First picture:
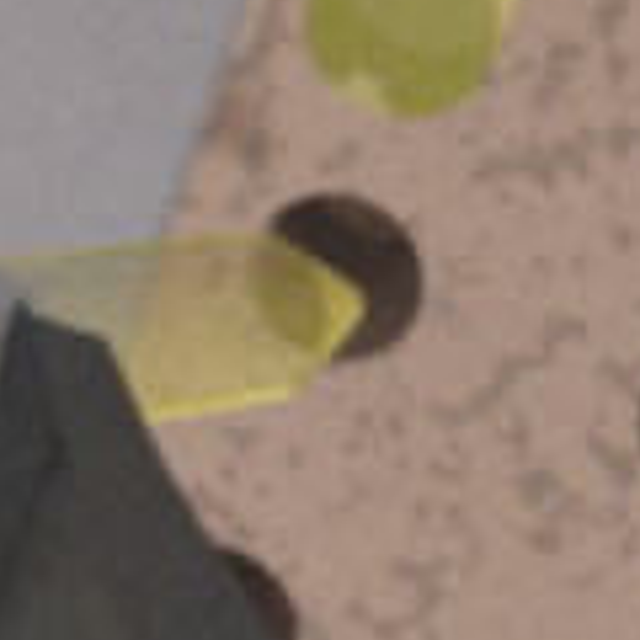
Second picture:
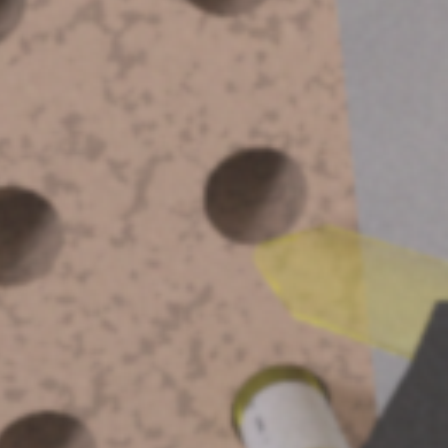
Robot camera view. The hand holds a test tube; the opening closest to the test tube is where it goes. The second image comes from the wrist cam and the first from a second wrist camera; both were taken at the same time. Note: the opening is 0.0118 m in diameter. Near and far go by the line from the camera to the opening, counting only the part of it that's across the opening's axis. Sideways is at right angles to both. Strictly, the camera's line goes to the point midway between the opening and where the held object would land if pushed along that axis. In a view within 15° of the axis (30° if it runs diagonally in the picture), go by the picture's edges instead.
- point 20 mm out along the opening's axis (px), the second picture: [288, 258]
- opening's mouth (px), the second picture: [255, 196]
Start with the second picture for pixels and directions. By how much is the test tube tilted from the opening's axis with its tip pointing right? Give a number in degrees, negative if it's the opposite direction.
-28
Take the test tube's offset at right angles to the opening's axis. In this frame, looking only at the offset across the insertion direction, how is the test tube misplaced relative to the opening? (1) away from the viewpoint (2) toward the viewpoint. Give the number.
1
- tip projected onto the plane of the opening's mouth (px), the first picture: [368, 252]
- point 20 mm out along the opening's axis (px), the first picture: [291, 372]
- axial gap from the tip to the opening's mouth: 12 mm
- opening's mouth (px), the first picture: [335, 277]
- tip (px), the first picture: [345, 303]
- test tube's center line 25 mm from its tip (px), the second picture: [425, 308]
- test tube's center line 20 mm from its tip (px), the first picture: [144, 330]
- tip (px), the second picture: [262, 254]
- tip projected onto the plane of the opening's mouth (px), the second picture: [245, 218]
